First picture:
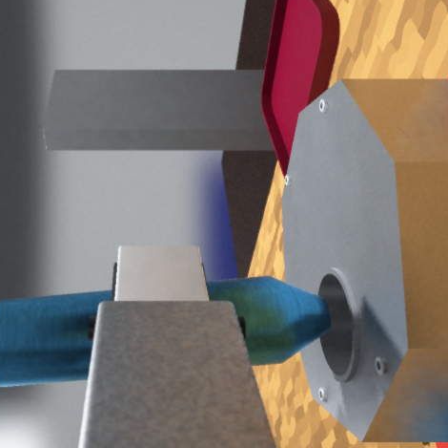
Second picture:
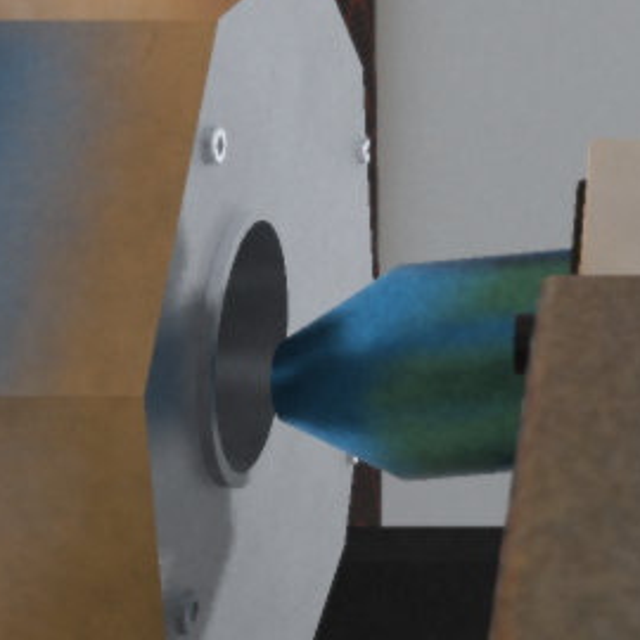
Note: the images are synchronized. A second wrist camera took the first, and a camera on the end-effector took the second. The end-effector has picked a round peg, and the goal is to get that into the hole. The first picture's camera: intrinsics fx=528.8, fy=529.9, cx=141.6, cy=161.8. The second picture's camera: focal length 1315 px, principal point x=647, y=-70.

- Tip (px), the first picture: x=325, y=314
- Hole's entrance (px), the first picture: x=333, y=323
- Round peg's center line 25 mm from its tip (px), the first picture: x=234, y=322
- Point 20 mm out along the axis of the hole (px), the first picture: x=261, y=323
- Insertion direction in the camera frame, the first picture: [1.00, 0.00, 0.00]
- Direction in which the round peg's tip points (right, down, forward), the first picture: [0.99, -0.10, -0.05]
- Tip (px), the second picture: x=283, y=381
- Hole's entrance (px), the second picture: x=254, y=343
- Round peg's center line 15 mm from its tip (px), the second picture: x=414, y=369
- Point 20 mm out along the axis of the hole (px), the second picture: x=431, y=343
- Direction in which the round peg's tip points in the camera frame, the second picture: [-0.99, 0.10, 0.04]
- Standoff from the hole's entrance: 3.1 mm
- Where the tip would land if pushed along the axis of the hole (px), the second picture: x=256, y=381
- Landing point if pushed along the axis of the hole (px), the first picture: x=337, y=314
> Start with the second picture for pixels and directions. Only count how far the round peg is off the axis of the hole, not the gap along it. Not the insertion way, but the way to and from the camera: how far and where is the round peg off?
2.0 mm too far from the camera
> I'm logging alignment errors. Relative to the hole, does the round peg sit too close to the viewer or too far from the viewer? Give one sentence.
It sits too far from the viewer.
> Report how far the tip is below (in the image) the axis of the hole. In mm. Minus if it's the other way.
4.1
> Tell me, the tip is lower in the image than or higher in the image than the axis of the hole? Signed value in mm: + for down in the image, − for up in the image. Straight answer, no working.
4.1
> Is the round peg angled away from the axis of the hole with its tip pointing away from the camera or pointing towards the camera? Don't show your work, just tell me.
Away
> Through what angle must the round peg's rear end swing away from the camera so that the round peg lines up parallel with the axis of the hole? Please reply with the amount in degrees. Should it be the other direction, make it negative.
4.3
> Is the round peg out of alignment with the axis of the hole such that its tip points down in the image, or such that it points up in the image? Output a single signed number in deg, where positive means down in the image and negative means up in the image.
4.9
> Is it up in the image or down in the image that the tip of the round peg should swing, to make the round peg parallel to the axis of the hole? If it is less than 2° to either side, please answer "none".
Up
